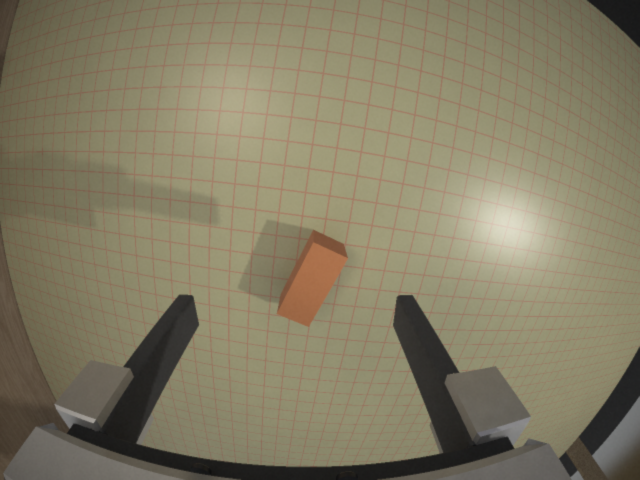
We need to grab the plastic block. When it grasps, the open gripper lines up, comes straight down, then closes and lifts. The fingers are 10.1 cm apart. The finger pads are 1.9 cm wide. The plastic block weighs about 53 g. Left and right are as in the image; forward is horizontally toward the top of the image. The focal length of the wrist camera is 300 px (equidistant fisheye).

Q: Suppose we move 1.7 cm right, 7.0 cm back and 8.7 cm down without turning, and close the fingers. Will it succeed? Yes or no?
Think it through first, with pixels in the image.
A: Open fingertips: [263, 328] and [380, 327]
Their height above the table: 1.8 cm
Way in: clear.
Between the pads: nothing. They close 0.3 cm to the side of it.
Answer: No

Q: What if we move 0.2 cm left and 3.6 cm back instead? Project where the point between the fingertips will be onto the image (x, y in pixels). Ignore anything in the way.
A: [293, 367]

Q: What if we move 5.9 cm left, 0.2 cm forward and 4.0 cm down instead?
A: [205, 275]

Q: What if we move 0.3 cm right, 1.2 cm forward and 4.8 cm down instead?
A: [301, 255]

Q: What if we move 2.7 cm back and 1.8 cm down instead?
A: [297, 335]

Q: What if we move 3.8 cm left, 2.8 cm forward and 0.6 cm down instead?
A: [215, 255]

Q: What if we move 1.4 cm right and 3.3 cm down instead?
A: [321, 284]

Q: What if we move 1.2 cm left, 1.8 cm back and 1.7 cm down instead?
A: [276, 324]

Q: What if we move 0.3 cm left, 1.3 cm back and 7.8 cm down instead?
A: [296, 273]
